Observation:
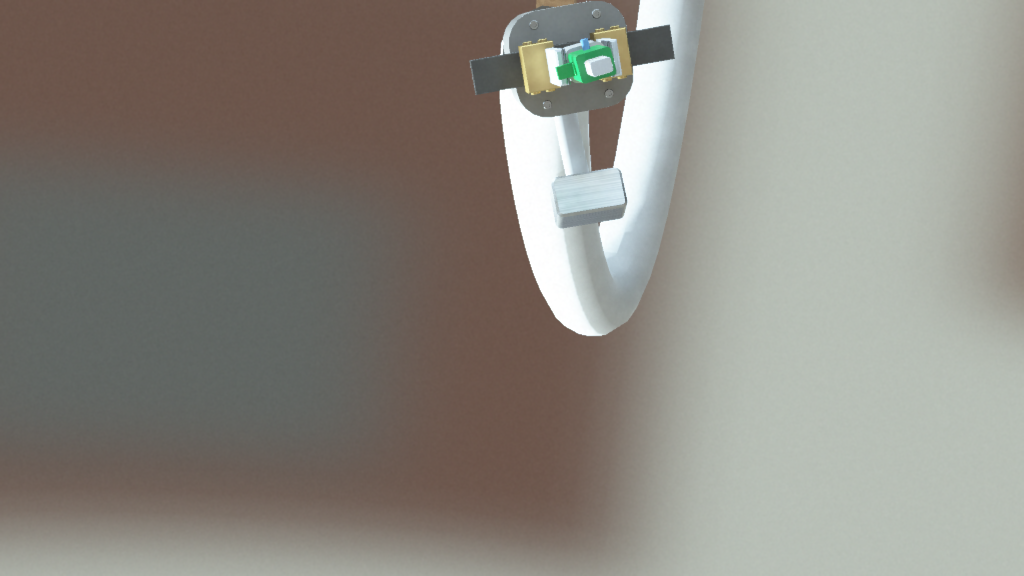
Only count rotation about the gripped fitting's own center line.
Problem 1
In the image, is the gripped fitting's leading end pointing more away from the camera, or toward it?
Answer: toward
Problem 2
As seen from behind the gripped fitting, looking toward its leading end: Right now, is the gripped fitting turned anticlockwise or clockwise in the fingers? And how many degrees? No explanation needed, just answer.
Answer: clockwise, 6°
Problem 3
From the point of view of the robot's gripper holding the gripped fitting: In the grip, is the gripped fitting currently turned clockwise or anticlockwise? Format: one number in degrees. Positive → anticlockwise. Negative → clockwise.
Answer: -6
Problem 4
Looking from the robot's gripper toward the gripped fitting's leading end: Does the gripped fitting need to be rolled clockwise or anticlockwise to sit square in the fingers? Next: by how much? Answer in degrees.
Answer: anticlockwise, 6°
